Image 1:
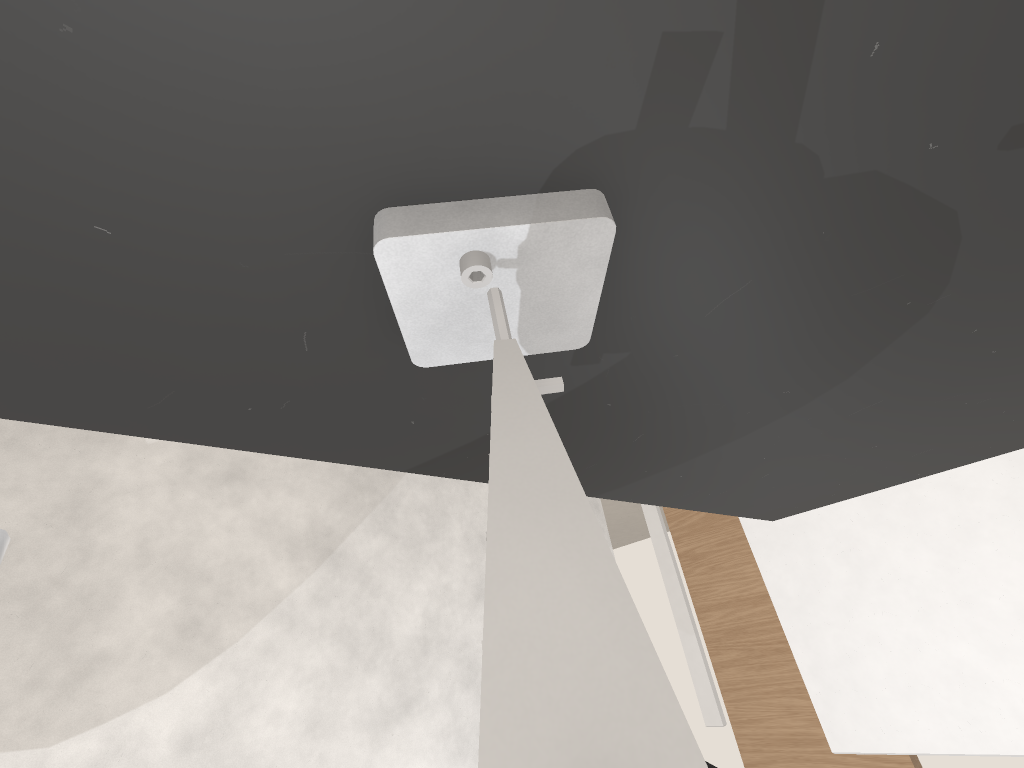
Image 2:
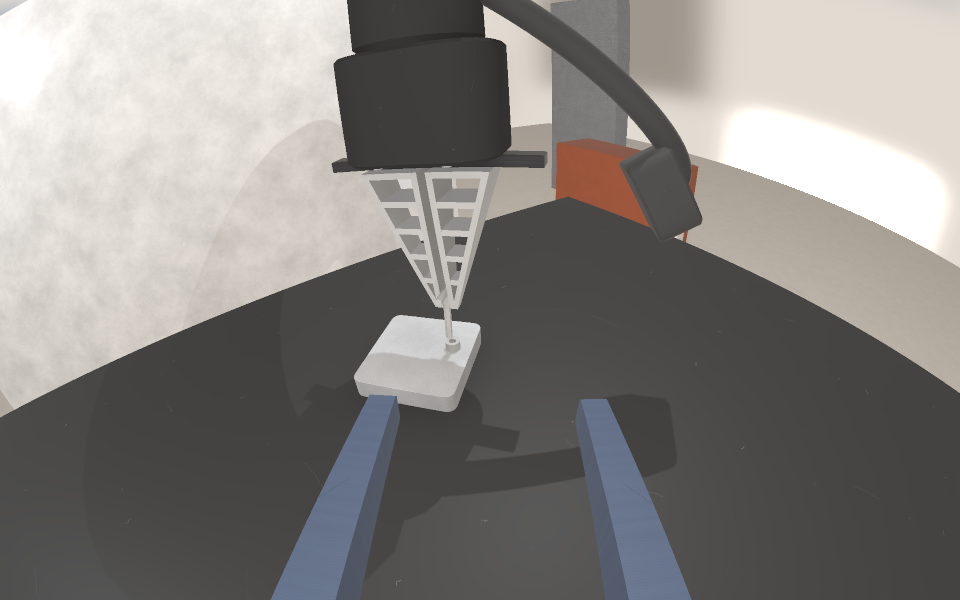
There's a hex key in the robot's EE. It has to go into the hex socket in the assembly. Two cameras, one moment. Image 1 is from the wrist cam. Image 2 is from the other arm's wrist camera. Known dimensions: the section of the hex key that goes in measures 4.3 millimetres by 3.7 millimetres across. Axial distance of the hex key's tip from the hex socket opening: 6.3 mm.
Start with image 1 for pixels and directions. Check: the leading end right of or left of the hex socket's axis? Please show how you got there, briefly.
Leading end at [494, 291], hex socket at [477, 277]
Gap along the axis ≈ 6.3 mm
Pushed straight in, it lands at [491, 276]
Its miss has a component of 14.6 px right
Scale that way ≈ 3.36 px/mm
Offset = 14.6 / 3.36 = 4.3 mm
Final answer: Right

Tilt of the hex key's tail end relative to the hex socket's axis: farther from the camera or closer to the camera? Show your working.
If it were straight, the hex key would be seen about 48° from end-on
It's seen about 45° from end-on
Its tail end leans 48 - 45 = 3° closer to the camera, so its leading end points farther from the camera
Final answer: Closer
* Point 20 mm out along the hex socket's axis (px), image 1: [484, 330]
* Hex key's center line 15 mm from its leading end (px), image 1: [502, 330]
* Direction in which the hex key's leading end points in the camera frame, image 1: [-0.18, -0.82, 0.55]
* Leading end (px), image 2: [449, 336]
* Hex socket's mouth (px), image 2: [452, 340]
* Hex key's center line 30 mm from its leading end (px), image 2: [446, 297]
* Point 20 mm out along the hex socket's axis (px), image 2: [449, 314]
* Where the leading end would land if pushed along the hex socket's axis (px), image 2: [450, 344]

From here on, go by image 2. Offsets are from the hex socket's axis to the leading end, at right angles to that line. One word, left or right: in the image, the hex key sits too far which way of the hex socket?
left

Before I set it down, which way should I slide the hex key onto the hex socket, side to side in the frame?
Right
